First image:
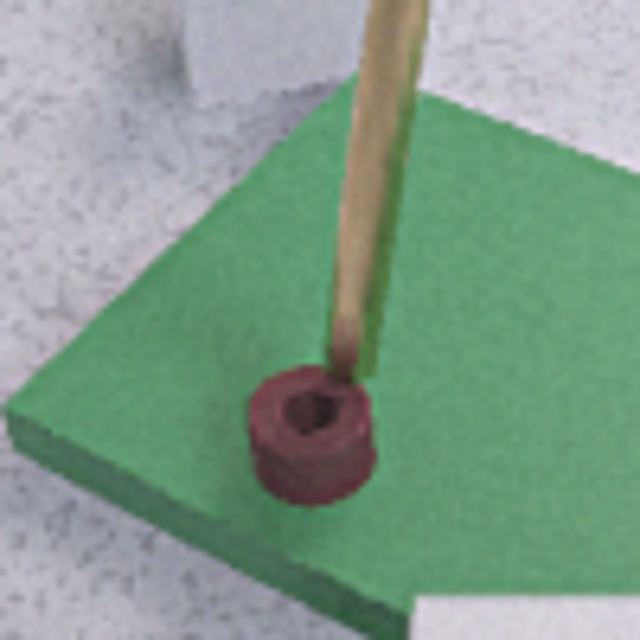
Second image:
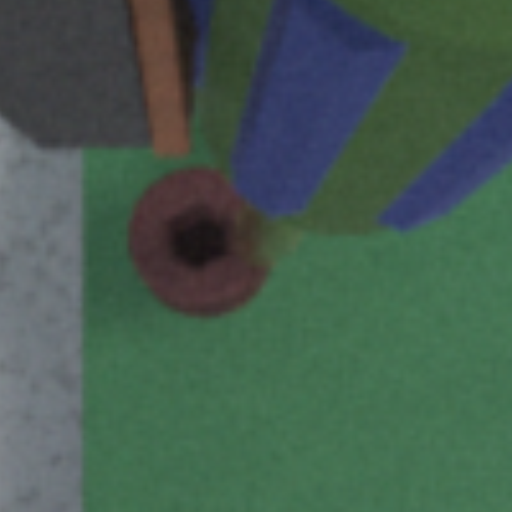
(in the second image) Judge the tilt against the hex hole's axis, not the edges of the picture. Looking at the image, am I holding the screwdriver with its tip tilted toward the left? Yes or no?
Yes
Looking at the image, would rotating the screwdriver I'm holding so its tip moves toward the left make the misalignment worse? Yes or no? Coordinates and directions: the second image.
Yes
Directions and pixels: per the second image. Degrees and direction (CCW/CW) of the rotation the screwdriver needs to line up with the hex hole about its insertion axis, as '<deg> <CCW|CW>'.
15 CW
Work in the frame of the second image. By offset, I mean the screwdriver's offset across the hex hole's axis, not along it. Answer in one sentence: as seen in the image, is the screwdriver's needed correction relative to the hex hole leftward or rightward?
Its needed correction is leftward.
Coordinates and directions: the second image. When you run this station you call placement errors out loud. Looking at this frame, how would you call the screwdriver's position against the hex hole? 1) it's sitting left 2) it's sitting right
2
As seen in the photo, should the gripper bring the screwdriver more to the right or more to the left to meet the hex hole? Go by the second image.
It should bring it more to the left.
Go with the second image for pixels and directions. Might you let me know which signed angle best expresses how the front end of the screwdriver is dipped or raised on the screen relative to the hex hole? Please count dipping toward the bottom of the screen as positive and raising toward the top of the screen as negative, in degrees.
-7°
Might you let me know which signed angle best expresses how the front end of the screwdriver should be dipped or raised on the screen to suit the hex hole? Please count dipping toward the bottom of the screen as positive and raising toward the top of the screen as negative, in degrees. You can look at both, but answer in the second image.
+7°
